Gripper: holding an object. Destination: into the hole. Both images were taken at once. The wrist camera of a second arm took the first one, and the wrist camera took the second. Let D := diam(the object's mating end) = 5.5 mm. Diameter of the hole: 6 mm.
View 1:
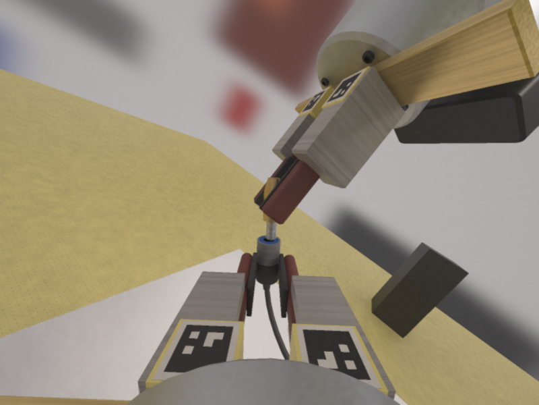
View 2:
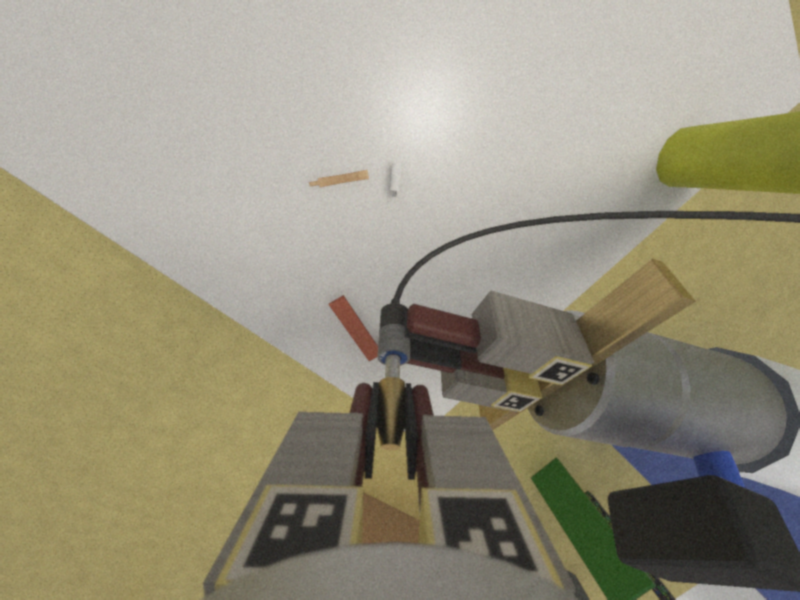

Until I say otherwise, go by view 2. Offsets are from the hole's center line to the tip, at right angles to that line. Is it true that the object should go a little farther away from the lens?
Yes
